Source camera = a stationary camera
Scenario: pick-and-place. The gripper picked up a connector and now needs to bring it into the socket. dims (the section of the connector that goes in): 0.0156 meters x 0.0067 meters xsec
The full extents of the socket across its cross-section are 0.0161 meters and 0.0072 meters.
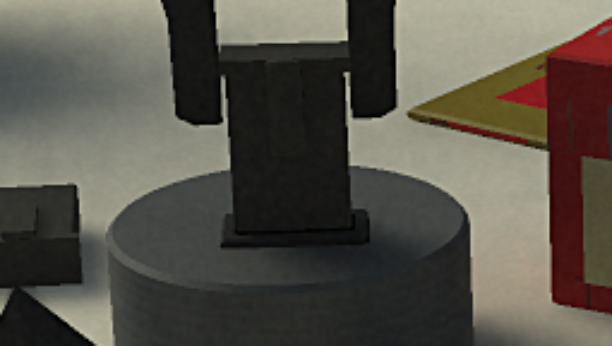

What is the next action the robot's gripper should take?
It's lined up and straight, so slide it straight in.

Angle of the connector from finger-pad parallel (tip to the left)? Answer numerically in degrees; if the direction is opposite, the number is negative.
0

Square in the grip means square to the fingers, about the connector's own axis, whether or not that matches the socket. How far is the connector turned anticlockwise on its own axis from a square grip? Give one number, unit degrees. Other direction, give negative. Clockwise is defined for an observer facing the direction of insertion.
-2

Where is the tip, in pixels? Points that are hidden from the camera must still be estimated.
[293, 222]

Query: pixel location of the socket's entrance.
[294, 224]

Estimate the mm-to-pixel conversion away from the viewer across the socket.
2.6

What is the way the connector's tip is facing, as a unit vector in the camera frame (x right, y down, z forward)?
[0.01, 0.90, 0.43]

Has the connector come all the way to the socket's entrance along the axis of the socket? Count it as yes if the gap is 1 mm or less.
yes

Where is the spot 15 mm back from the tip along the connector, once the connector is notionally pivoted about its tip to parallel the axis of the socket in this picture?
[287, 116]

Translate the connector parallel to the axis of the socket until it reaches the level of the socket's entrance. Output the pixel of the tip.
[293, 223]
